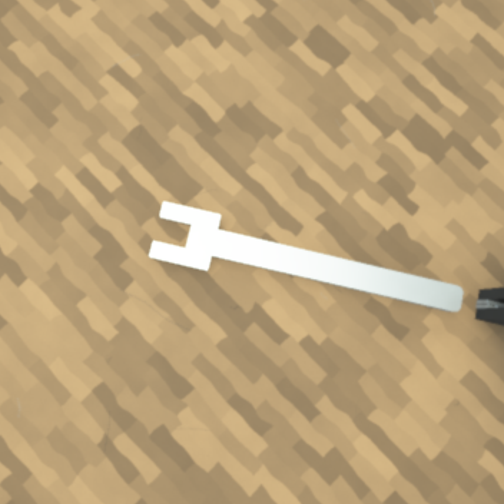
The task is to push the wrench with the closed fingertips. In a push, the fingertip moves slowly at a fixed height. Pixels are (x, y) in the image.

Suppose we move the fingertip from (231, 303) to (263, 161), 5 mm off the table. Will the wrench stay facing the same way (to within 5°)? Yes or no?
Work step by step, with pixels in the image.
In the image, it goes mostly up.
The center of mass is at (292, 261).
The push's line passes left of the center of mass.
Pushing up, left of the center of mass, turns it clockwise.
Answer: No
